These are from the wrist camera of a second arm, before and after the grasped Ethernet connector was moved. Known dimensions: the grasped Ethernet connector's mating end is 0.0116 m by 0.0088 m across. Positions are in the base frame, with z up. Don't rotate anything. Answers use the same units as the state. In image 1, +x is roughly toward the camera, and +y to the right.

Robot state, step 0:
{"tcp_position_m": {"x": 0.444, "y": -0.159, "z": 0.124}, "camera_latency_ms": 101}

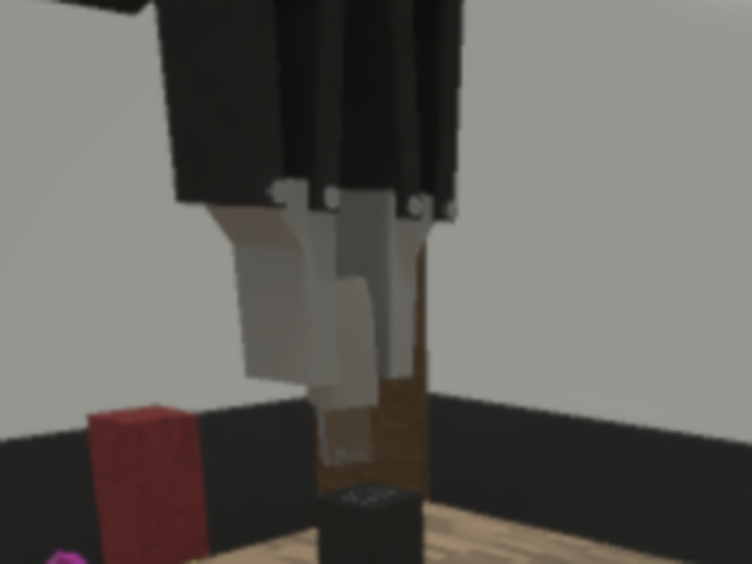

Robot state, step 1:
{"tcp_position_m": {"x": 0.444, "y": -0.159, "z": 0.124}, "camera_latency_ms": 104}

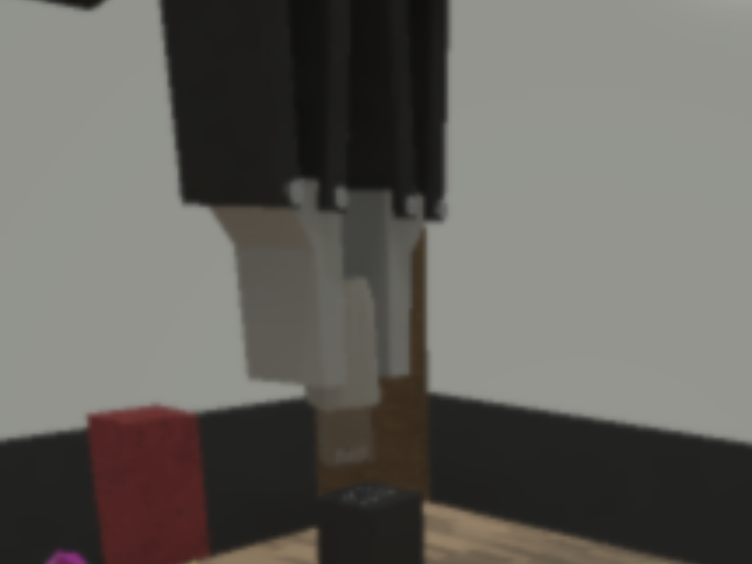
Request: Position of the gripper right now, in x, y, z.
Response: {"x": 0.444, "y": -0.159, "z": 0.124}
